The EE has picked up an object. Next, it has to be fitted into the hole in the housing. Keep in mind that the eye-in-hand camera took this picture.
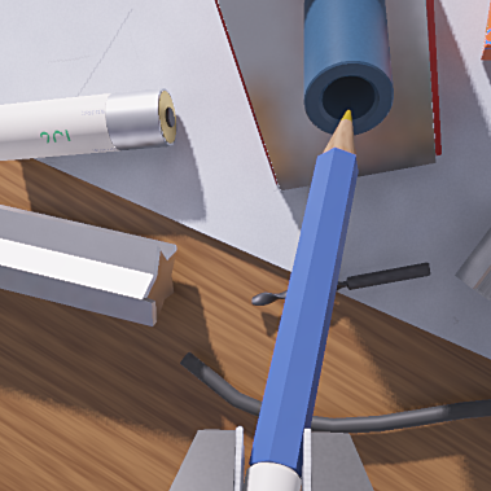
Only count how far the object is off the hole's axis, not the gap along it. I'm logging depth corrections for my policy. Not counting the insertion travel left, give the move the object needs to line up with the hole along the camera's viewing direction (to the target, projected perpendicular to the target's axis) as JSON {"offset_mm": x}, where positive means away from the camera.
{"offset_mm": 3.8}
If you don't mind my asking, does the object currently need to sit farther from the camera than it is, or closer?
farther
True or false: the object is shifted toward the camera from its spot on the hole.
True
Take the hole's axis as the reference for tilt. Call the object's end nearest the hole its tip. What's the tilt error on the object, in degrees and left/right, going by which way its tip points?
10° right
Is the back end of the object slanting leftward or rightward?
It slants leftward.
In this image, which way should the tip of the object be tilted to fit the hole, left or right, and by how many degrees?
Left, 10 degrees
